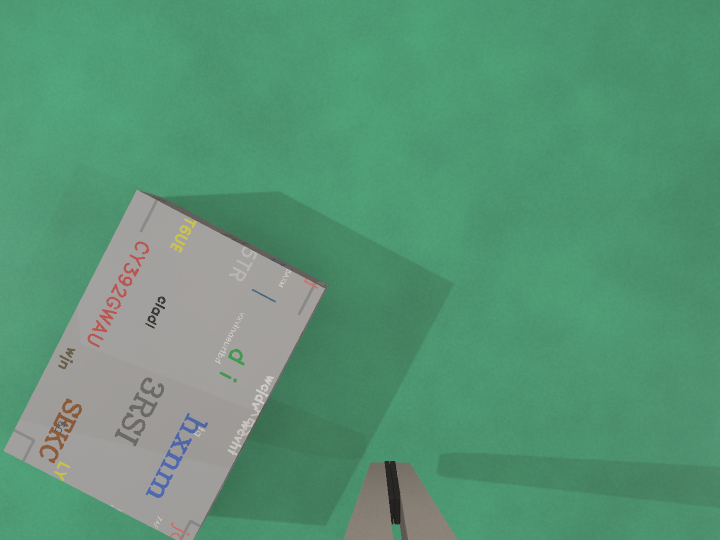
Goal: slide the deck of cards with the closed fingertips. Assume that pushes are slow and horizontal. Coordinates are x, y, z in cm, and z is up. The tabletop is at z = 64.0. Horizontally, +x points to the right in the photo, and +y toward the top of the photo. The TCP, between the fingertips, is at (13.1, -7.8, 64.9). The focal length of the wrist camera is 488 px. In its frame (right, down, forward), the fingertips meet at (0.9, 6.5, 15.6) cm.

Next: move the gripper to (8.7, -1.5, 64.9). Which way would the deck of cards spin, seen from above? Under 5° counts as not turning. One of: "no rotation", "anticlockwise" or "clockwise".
anticlockwise

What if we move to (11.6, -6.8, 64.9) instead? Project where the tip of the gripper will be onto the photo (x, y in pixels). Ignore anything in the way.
(342, 440)

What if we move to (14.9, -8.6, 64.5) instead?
(442, 490)

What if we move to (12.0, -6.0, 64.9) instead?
(353, 416)
